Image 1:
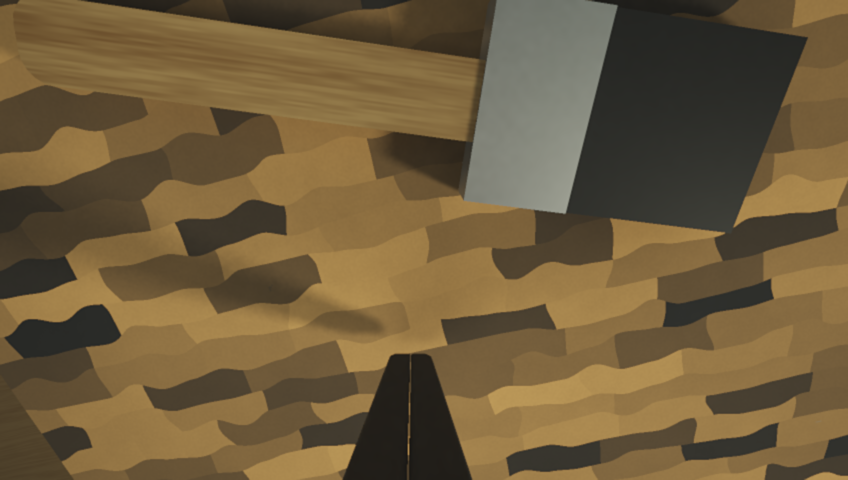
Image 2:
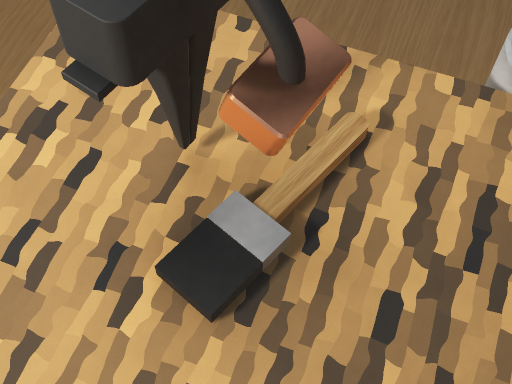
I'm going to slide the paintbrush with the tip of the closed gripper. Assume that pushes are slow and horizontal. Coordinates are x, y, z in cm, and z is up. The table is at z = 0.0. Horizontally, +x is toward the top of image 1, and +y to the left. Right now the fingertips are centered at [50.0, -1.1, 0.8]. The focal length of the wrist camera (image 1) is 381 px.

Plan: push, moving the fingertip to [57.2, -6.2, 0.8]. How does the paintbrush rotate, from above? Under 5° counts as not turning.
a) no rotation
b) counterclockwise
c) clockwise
b

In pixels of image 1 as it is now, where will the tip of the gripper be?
[617, 102]

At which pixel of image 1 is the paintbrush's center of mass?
[482, 104]

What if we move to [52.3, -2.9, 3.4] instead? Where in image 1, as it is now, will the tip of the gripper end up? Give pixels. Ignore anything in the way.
[492, 340]
